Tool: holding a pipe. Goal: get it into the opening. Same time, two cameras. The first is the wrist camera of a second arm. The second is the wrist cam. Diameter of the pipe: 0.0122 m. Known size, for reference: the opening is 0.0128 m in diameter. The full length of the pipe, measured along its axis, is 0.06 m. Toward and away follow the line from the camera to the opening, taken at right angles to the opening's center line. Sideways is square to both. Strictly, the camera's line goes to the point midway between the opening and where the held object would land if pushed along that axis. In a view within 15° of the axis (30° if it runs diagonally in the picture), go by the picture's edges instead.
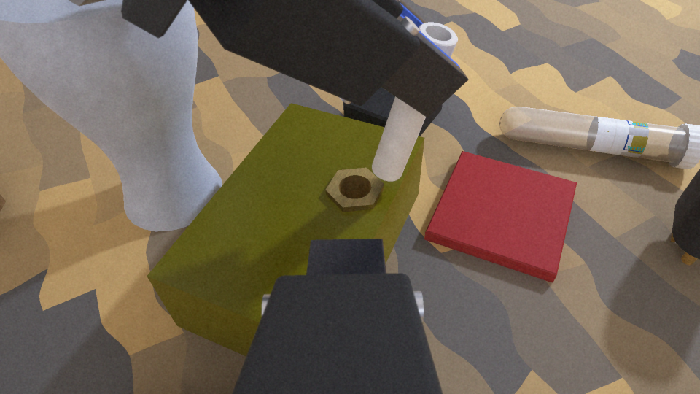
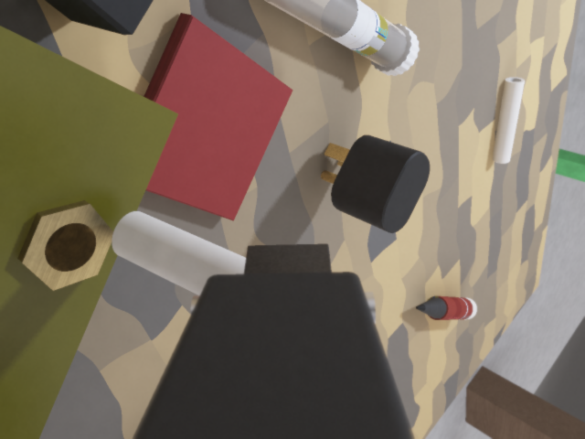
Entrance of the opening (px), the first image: (355, 186)
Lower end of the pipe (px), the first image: (387, 169)
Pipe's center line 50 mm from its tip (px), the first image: (428, 60)
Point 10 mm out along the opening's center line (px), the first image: (354, 168)
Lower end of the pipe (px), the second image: (130, 234)
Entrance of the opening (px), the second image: (71, 247)
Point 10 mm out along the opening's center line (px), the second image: (91, 263)
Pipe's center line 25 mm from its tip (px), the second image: (208, 270)
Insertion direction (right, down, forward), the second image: [-0.71, -0.35, 0.61]
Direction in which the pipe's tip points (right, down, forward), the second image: [-0.84, -0.32, 0.43]
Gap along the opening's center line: 5.9 mm
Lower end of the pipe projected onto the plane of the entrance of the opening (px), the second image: (118, 225)
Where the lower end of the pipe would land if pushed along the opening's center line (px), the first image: (386, 180)
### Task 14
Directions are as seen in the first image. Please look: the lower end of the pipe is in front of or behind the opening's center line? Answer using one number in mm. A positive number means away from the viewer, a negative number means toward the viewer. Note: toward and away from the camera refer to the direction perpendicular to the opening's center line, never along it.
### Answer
3.7
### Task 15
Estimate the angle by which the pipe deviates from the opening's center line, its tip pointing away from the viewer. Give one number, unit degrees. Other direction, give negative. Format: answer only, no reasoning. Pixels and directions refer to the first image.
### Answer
1
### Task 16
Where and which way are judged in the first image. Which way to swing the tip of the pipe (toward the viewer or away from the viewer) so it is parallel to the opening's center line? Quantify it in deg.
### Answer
Toward, 1°
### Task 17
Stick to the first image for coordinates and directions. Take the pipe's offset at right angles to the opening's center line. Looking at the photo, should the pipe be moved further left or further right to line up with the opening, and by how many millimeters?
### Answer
Further left, 12.4 mm
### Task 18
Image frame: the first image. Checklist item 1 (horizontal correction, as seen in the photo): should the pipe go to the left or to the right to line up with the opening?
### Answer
Left
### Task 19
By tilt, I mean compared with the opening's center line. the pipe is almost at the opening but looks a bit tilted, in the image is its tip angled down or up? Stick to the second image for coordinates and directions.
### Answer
its tip is angled down.
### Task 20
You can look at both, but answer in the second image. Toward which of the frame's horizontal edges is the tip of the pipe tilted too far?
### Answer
Toward the bottom edge
